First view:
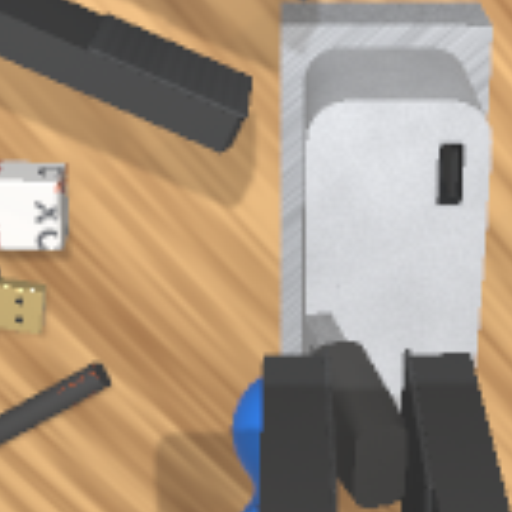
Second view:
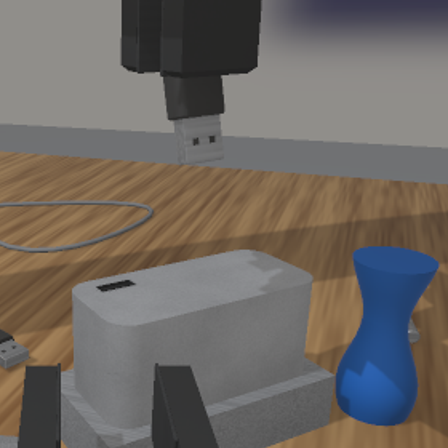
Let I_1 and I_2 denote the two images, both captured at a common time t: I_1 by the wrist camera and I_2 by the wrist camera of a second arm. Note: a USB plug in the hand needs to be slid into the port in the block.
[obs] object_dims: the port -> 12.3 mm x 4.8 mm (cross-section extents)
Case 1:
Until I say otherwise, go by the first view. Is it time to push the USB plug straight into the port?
No. Tilt the USB plug's back end 13 degrees left, pivoting on its tip. Shift the USB plug 27.6 mm right and 6.5 mm to the near side. Then push it straight in.
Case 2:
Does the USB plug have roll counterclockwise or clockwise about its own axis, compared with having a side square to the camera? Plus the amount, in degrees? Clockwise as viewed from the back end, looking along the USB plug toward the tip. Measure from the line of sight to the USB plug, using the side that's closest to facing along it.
24 degrees clockwise
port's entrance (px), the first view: (450, 174)
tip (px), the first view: (317, 346)
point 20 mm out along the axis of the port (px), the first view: (464, 219)
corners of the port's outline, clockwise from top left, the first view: (439, 144), (464, 144), (461, 204), (436, 204)
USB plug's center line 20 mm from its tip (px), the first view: (350, 410)
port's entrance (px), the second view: (115, 285)
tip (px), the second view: (201, 162)
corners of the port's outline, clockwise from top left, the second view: (95, 286), (128, 279), (136, 284), (102, 292)
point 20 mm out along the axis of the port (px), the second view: (116, 225)
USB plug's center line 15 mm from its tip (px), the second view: (195, 105)
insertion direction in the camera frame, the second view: [0.03, 0.94, 0.33]
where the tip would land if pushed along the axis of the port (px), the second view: (194, 309)
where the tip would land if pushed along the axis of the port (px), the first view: (311, 230)
